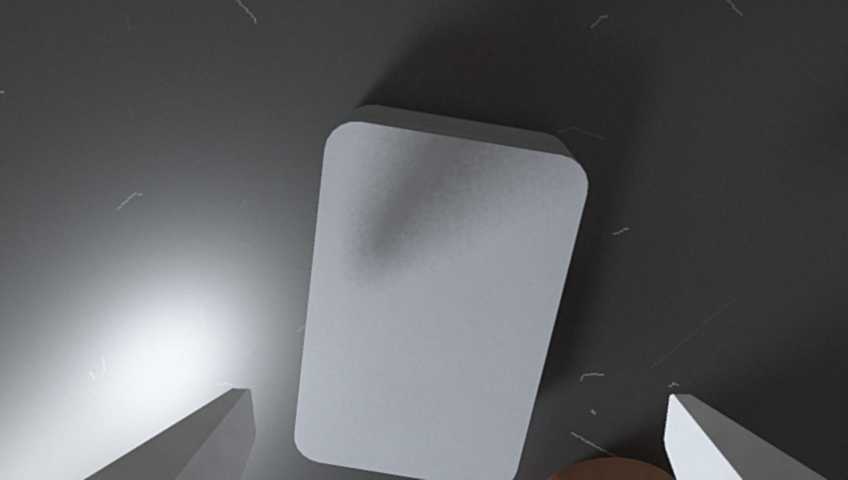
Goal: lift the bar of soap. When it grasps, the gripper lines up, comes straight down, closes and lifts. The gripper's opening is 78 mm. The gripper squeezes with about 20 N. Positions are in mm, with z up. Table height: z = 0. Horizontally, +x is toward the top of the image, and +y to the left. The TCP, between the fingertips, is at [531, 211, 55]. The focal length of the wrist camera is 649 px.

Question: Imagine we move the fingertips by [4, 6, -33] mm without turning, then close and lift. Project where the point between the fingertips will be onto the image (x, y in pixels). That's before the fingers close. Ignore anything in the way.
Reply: [433, 316]

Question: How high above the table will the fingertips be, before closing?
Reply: 23 mm

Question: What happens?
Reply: It's held firmly, and lifts cleanly.
